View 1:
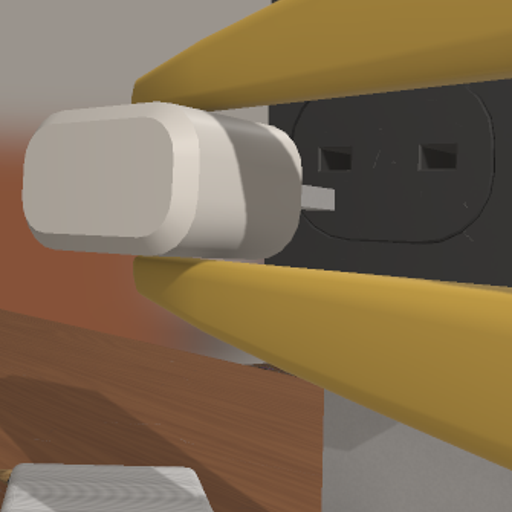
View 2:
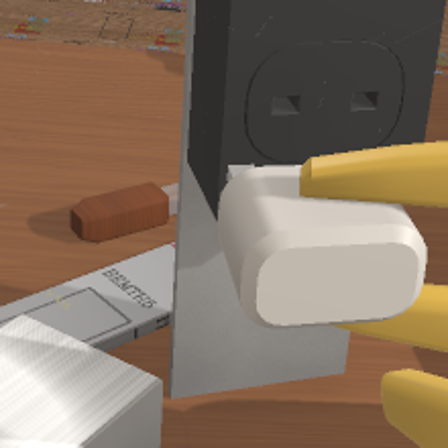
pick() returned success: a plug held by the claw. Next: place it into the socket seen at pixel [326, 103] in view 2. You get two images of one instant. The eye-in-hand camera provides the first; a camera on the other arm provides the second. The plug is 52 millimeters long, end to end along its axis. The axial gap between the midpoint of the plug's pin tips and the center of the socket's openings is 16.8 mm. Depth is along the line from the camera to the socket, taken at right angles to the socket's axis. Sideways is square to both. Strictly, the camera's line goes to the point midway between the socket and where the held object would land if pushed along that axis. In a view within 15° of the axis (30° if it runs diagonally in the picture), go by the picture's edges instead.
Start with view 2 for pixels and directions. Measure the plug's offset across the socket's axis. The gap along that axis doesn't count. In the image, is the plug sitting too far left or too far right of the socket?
Left
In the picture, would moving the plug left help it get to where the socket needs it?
No
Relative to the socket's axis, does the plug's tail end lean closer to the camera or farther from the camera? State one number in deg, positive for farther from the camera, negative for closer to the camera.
-4
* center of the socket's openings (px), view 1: (384, 158)
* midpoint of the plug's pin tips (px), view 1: (274, 199)
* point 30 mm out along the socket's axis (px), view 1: (318, 145)
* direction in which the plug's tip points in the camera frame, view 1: [0.70, 0.09, 0.71]
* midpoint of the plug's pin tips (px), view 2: (283, 169)
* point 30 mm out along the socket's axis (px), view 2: (367, 156)
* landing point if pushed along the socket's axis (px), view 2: (264, 139)
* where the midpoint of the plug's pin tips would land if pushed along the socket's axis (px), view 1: (312, 202)
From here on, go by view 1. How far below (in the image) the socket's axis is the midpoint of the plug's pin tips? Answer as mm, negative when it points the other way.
11.4
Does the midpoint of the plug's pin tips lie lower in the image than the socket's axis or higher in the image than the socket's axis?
lower
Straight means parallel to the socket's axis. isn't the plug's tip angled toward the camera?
yes
